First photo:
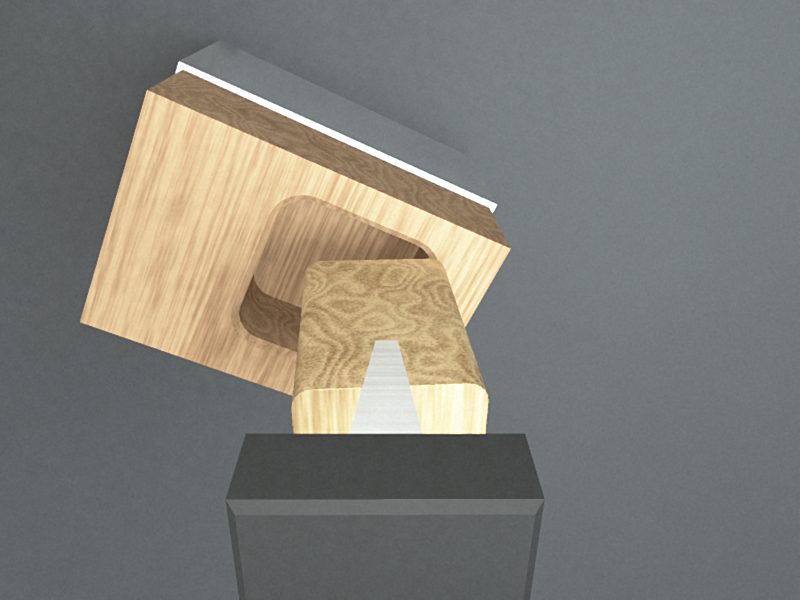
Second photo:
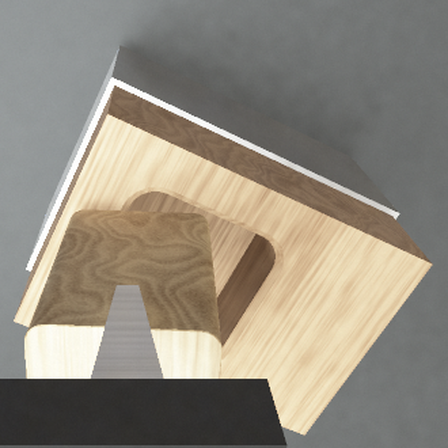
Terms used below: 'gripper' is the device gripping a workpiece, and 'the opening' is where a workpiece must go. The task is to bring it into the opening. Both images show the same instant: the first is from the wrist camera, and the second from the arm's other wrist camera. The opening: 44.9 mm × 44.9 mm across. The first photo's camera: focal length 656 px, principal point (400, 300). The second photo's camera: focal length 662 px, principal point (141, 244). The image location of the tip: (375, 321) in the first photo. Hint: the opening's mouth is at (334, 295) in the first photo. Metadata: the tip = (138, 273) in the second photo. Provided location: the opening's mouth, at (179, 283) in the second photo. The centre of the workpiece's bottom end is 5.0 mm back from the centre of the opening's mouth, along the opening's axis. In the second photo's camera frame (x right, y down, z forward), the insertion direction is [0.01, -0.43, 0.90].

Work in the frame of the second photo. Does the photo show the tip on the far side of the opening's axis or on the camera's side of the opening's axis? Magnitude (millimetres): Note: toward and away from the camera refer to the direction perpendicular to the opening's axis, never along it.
Camera's side, 6.0 mm

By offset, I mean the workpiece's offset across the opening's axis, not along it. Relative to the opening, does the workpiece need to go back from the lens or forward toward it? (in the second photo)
Back from the lens, 6.0 mm.

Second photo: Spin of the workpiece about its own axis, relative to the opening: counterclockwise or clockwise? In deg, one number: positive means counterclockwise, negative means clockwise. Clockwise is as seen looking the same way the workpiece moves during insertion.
+24

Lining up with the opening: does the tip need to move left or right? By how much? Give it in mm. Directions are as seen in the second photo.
Right, 11.3 mm

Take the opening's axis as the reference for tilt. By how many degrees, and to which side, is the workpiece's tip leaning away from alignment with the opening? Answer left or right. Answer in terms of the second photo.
2 degrees, right

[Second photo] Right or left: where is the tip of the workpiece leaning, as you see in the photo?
right
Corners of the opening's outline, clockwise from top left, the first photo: (286, 192), (442, 258), (374, 384), (230, 331)
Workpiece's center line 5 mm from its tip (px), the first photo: (376, 330)
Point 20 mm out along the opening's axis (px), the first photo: (330, 331)
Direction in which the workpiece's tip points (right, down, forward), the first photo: [-0.08, -0.47, 0.88]
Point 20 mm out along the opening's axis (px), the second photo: (181, 320)
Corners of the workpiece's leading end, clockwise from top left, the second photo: (68, 208), (210, 213), (202, 334), (73, 328)
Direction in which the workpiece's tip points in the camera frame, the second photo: [0.05, -0.42, 0.91]
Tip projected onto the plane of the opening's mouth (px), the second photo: (138, 265)
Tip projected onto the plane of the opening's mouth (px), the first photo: (375, 312)
